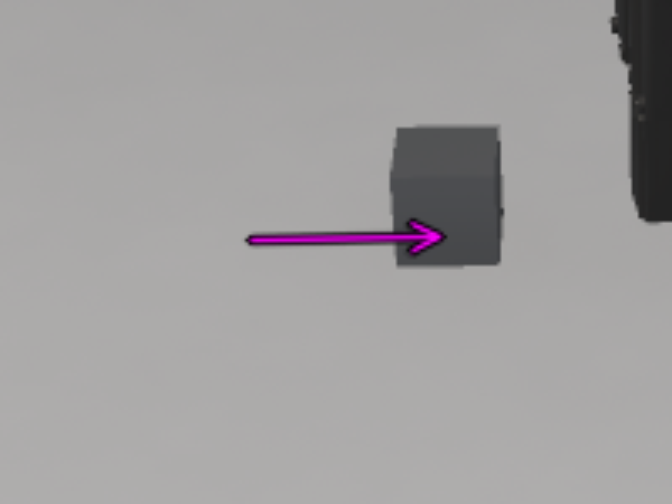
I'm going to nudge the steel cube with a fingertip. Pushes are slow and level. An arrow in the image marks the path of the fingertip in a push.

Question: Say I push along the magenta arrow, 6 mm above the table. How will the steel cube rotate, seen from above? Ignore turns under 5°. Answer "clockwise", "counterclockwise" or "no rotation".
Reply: counterclockwise
